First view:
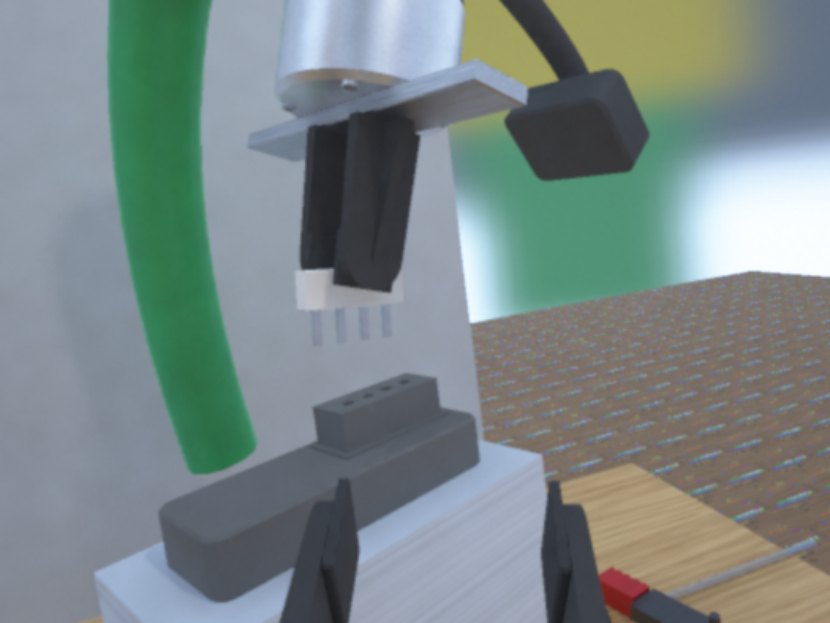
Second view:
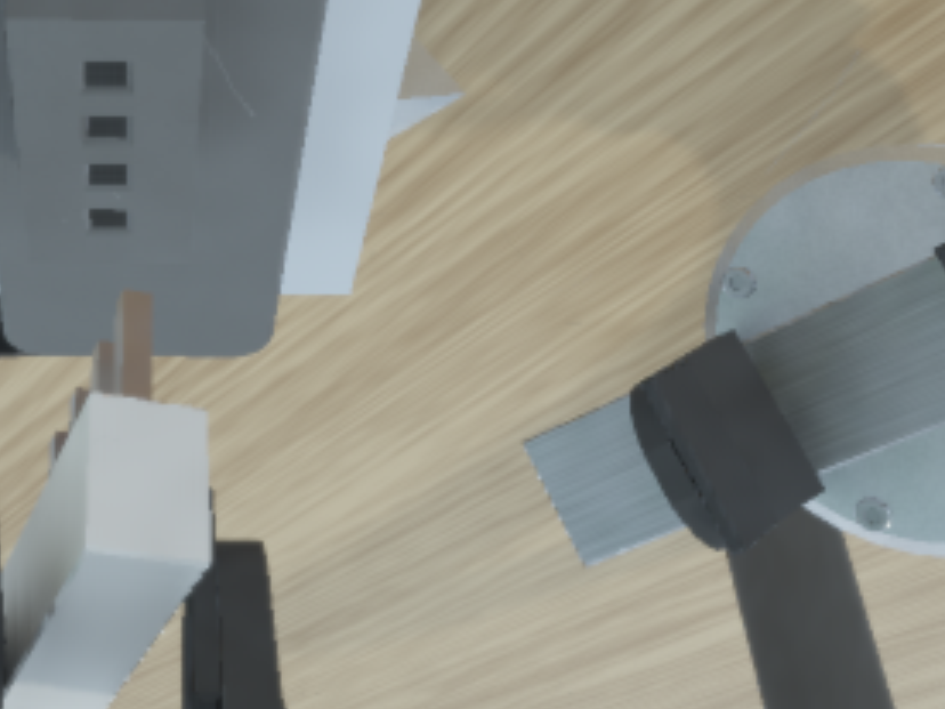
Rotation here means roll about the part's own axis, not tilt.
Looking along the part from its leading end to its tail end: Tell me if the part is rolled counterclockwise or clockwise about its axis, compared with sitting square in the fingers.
counterclockwise

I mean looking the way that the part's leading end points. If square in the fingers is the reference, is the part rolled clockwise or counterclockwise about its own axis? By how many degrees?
clockwise, 15 deg
